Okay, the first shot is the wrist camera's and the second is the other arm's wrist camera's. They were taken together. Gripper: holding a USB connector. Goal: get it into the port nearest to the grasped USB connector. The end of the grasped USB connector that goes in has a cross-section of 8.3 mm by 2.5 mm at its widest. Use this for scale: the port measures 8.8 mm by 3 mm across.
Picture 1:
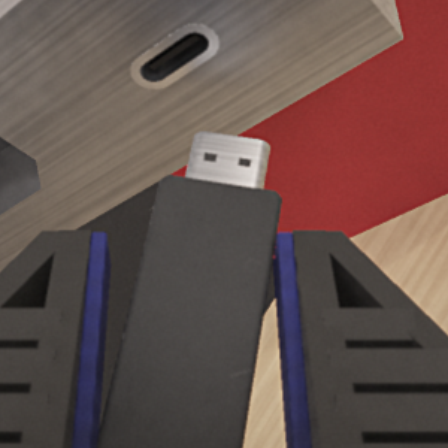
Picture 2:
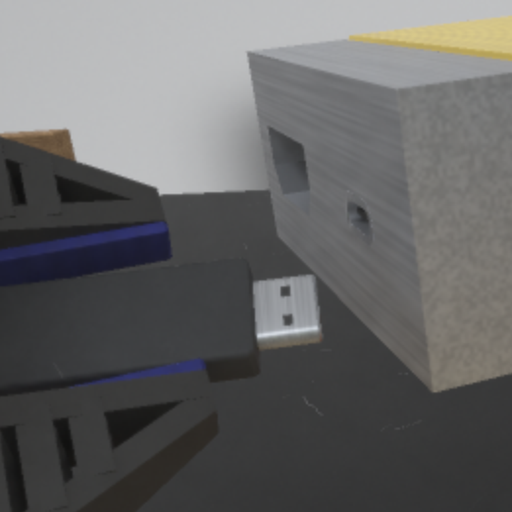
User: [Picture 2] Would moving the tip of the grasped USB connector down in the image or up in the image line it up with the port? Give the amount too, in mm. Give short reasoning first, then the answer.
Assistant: Leading end at (318, 307), port at (358, 217)
Gap along the axis ≈ 5.9 mm
Pushed straight in, it lands at (370, 296)
Its miss has a component of 79.9 px down in the image
Scale that way ≈ 9.11 px/mm
Offset = 79.9 / 9.11 = 8.8 mm
Answer: up, 8.8 mm
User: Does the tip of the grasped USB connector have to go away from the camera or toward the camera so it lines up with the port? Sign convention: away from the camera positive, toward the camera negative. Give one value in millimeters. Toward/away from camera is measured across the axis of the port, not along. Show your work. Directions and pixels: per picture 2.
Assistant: Picture 2: leading end at (318, 307), port at (358, 217)
Picture 1: leading end at (232, 140), port at (173, 57)
Let g be the gap along the axis, d the offset away from picture 2's camera, and s the offset downward in picture 2
s ≈ 8.8 mm
In picture 2 it looks 6.1 mm out along the axis: 0.97 g + 0.24 d - 0.01 s = 6.1
In picture 1 it looks 6.5 mm across the axis (right is positive): -0.52 d + 0.85 s = 6.5
Solving: g = 5.9 mm, d = 1.9 mm
Answer: -1.9
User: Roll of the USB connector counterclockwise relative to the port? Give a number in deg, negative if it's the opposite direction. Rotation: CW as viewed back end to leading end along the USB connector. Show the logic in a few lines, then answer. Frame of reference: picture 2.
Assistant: Across its leading end, its midline runs from (315, 276) to (322, 339)
Matched to the port, that would run from (318, 296) to (318, 319)
So it's rolled about 41° clockwise
Answer: -41
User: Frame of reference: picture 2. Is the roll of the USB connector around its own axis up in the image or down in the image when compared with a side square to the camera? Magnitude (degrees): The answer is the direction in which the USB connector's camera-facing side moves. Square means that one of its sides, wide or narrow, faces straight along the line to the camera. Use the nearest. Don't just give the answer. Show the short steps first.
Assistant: Across its leading end, its midline runs from (315, 276) to (322, 339)
Square to the camera, that would run from (313, 270) to (323, 344)
So it's rolled about 31° up in the image
Answer: up, 31 degrees
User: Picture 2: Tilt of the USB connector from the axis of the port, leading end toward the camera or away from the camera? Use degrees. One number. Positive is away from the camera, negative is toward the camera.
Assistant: -13
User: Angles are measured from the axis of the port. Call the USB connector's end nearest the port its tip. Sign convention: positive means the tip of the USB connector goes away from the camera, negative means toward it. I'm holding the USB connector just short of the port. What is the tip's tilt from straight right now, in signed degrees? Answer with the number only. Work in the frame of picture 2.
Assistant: -13
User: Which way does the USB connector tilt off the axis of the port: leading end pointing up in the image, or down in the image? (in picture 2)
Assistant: down
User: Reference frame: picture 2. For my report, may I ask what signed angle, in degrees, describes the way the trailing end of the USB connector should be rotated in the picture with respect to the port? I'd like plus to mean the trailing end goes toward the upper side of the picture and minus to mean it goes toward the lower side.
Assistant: -4°
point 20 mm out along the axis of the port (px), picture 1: (171, 204)
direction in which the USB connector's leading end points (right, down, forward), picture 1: [0.19, -0.87, 0.46]
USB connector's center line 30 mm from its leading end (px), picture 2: (34, 344)
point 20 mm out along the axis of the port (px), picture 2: (170, 252)
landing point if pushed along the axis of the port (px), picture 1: (230, 102)
